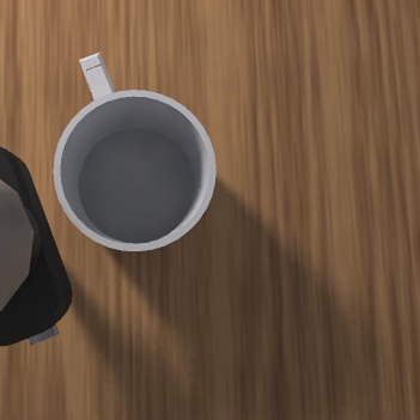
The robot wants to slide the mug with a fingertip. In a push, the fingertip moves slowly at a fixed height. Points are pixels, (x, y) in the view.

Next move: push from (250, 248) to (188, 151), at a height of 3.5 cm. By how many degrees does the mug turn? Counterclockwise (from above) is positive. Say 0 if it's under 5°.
29
